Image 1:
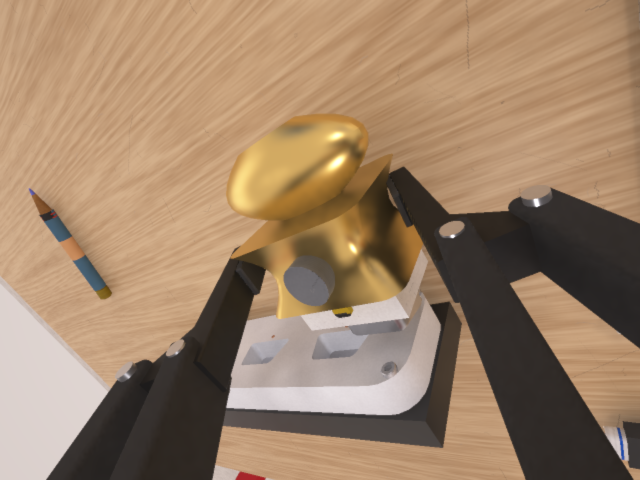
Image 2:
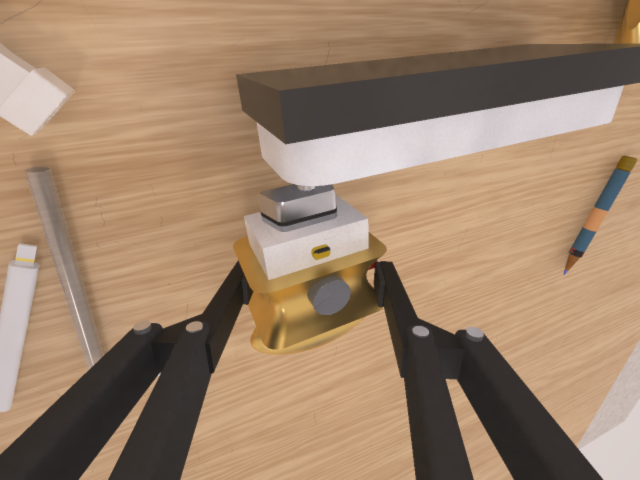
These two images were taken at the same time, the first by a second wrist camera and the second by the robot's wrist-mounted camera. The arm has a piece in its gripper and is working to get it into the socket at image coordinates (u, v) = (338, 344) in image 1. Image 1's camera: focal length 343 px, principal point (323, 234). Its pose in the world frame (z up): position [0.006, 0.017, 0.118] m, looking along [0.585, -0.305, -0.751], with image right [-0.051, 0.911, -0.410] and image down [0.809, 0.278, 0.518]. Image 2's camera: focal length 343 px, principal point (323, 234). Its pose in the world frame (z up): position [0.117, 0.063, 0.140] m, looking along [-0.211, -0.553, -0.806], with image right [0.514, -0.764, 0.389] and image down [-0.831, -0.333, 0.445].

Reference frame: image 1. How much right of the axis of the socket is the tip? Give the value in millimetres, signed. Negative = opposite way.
19.5

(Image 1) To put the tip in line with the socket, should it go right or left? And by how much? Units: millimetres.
Left, 19.5 mm

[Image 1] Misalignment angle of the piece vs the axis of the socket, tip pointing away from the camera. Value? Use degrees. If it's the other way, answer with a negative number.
0.4

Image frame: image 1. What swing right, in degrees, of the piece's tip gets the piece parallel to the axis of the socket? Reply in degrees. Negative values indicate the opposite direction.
-0.8

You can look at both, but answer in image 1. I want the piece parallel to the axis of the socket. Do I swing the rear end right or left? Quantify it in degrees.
Right, 0.8°

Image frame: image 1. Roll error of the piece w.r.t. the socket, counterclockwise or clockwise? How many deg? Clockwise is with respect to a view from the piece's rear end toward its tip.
Clockwise, 1.4°

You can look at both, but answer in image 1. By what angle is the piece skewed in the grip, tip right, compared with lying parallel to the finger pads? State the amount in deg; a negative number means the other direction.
4.3

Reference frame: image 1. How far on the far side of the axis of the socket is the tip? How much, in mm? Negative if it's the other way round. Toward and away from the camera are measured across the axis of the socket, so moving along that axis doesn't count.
-17.6

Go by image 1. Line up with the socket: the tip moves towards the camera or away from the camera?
Away
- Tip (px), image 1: (383, 319)
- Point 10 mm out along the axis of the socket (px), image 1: (325, 325)
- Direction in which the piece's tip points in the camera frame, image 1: [0.53, 0.80, 0.28]
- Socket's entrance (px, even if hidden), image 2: (367, 152)
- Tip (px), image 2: (300, 189)
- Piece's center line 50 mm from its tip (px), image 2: (313, 300)
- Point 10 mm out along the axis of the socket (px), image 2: (367, 179)
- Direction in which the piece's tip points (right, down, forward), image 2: [-0.07, -0.87, -0.49]
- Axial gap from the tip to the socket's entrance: 8.7 mm
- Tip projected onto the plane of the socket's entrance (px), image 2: (298, 166)
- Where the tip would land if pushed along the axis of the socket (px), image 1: (395, 337)
